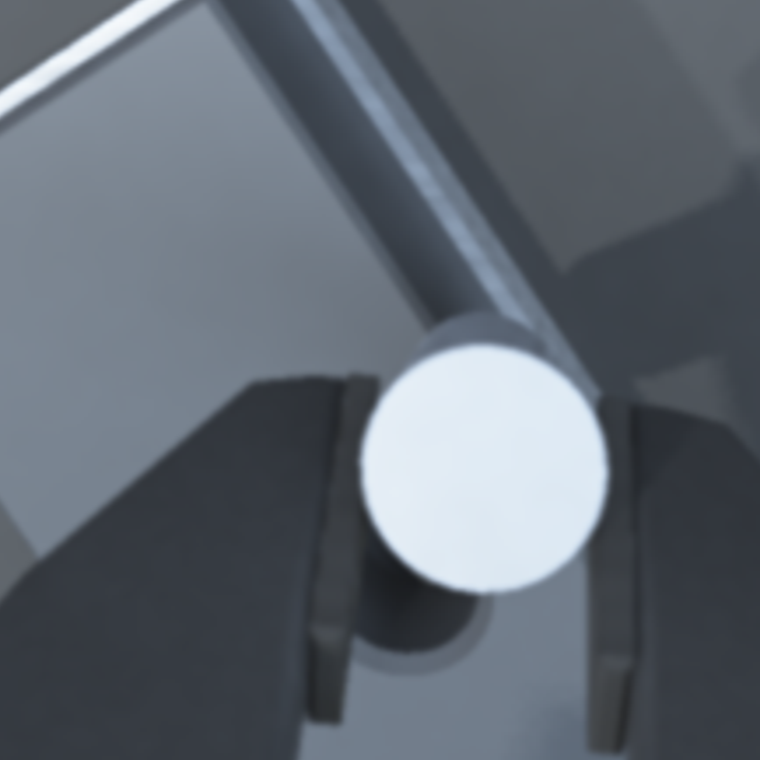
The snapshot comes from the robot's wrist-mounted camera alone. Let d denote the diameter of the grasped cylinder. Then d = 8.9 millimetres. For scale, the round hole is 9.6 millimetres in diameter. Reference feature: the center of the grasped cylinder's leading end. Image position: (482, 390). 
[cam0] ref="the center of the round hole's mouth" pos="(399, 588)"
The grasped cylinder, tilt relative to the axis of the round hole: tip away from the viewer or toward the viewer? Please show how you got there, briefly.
Tip at (482, 390)
30 mm back along its center line: (483, 432)
If it were straight, that would be at (405, 634)
The difference has a component of 200.5 px toward the viewer
At about 20.54 px/mm, that's 200.5 / 20.54 = 9.8 mm
Its tail end leans asin(9.8 / 30) = 19° that way, so its tip points away from the viewer
So: Away

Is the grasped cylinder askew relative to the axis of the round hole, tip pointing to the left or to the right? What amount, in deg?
Left, 1 degree

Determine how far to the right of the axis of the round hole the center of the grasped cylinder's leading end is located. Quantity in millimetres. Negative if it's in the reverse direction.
1.1

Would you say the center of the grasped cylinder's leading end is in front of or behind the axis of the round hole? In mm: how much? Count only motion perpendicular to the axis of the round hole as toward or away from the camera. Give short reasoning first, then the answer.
Tip at (482, 390), round hole at (399, 588)
Gap along the axis ≈ 2.7 mm
Pushed straight in, it lands at (488, 373)
Its miss has a component of 232.9 px toward the viewer
Scale that way ≈ 15.44 px/mm
Offset = 232.9 / 15.44 = 15.1 mm
So: In front, 15.1 mm

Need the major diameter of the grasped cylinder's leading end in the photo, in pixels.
157 px

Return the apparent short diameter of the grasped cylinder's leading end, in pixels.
153 px

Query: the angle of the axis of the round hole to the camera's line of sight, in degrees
28 degrees

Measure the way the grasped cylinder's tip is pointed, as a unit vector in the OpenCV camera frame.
[0.09, 0.09, 0.99]

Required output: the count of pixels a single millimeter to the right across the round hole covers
16.7

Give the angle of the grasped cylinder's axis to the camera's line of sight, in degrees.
4 degrees
